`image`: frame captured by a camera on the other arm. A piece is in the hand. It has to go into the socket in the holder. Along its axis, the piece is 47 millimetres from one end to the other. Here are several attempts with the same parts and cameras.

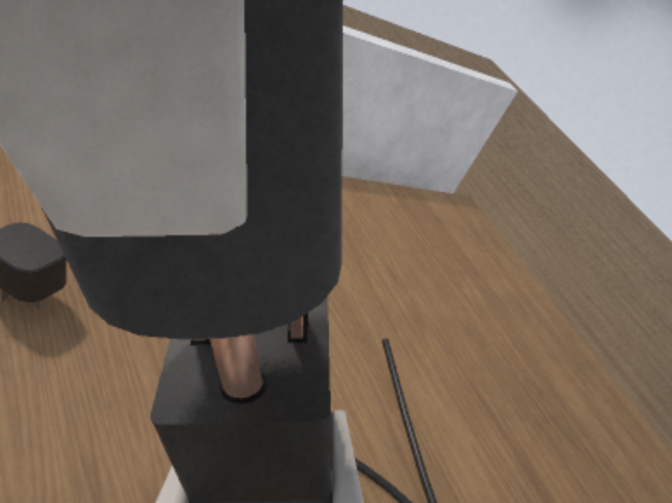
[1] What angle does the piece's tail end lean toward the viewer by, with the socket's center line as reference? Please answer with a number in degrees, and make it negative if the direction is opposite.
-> 0

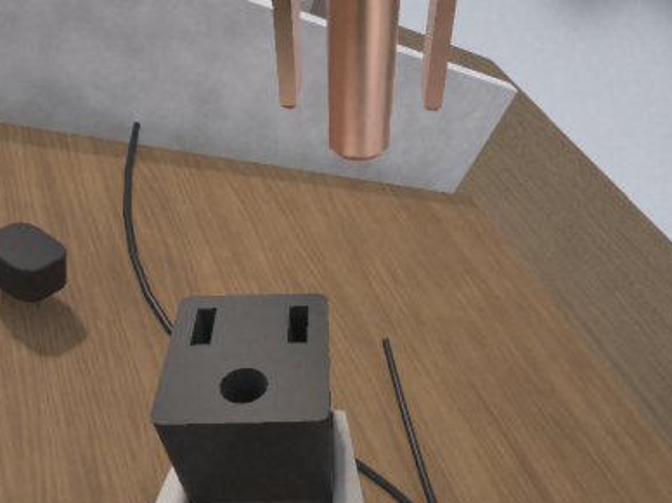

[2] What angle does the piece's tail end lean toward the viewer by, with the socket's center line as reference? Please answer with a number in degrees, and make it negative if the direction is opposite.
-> -1

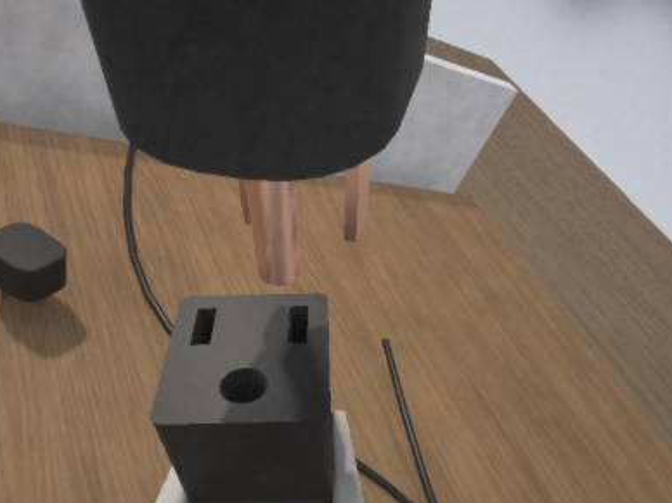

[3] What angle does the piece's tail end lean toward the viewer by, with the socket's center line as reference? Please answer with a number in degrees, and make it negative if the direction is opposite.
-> 3
